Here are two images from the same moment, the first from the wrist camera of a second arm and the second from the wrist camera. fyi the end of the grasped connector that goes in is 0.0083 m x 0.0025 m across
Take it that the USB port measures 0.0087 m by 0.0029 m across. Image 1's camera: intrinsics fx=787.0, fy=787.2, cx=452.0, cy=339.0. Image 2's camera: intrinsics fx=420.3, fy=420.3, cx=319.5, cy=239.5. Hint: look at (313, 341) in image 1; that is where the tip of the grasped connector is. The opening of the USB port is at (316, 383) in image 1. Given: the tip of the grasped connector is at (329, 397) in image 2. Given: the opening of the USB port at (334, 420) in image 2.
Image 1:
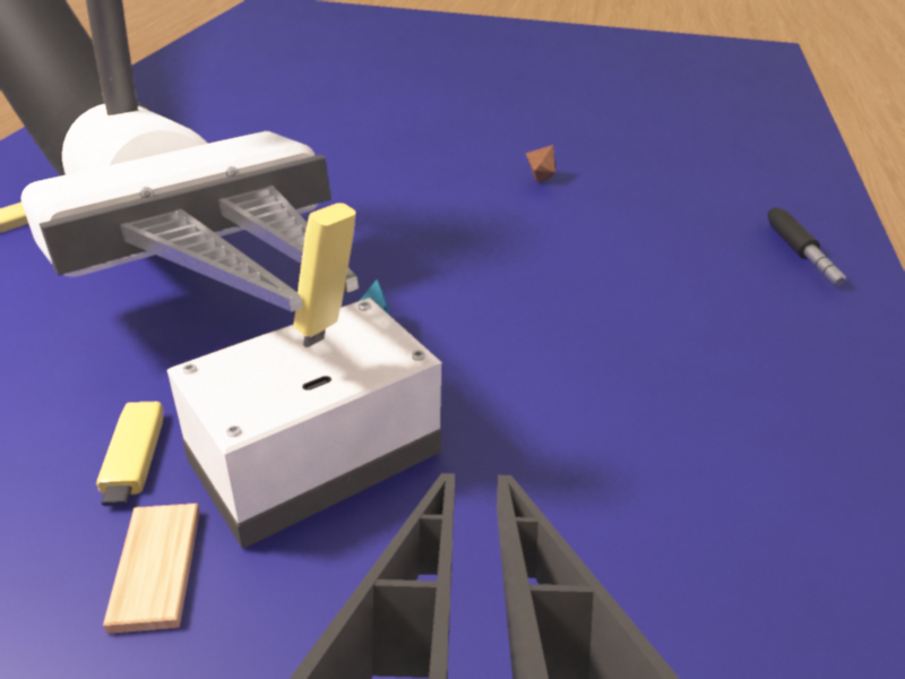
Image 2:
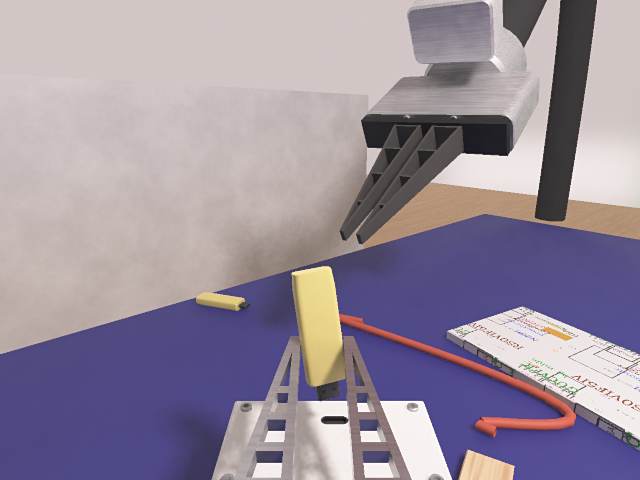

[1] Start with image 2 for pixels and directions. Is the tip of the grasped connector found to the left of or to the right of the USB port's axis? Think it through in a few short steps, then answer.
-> Tip at (329, 397), USB port at (334, 420)
Gap along the axis ≈ 12.7 mm
Pushed straight in, it lands at (329, 428)
Its miss has a component of 5.4 px to the left
Scale that way ≈ 2.74 px/mm
Offset = 5.4 / 2.74 = 2.0 mm
Final answer: left
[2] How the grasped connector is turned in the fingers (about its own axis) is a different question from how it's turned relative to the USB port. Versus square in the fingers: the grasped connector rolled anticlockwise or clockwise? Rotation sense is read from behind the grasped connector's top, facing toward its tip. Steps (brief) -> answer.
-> Across its tip, its midline runs from (318, 400) to (340, 394)
Square in the fingers, that would run from (317, 399) to (340, 396)
So it's rolled about 15° anticlockwise
Final answer: anticlockwise
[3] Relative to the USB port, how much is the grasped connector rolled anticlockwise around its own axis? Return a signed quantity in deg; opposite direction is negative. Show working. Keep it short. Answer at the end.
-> Across its tip, its midline runs from (318, 400) to (340, 394)
Matched to the USB port, that would run from (317, 399) to (340, 396)
So it's rolled about 16° anticlockwise
Final answer: 16
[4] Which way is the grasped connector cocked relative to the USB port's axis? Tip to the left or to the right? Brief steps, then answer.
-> Tip at (329, 397)
30 mm back along its center line: (317, 316)
If it were straight, that would be at (329, 320)
The difference has a component of 12.4 px to the left
At about 2.96 px/mm, that's 12.4 / 2.96 = 4.2 mm
Its top leans asin(4.2 / 30) = 8° that way, so its tip points to the right
Final answer: right
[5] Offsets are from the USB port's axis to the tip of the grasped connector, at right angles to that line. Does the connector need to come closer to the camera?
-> No.
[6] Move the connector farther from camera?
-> Yes
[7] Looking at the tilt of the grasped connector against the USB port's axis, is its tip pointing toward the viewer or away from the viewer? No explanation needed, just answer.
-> toward
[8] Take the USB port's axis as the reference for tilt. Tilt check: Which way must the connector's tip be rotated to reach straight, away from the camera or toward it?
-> The tip must be rotated 8° away from the camera.
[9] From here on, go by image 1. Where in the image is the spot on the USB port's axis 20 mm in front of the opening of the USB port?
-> (311, 331)
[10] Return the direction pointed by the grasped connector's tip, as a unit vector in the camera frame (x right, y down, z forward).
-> [-0.22, 0.76, 0.61]
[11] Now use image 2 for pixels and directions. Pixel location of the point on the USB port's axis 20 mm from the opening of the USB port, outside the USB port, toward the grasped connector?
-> (335, 372)
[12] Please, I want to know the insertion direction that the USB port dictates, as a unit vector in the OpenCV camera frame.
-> [0.00, 0.96, 0.27]
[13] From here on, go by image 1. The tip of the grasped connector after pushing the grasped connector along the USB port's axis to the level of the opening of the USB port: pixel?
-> (316, 373)
